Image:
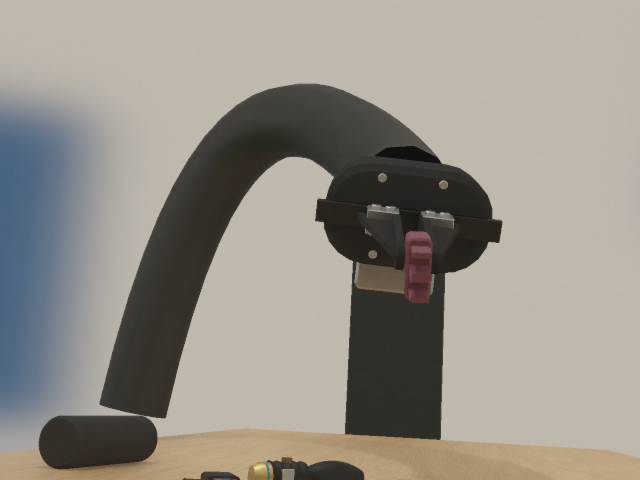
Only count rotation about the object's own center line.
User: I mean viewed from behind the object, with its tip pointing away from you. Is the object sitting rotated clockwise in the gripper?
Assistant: yes
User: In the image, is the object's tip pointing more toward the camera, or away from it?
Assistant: toward
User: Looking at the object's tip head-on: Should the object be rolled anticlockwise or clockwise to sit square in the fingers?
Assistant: clockwise
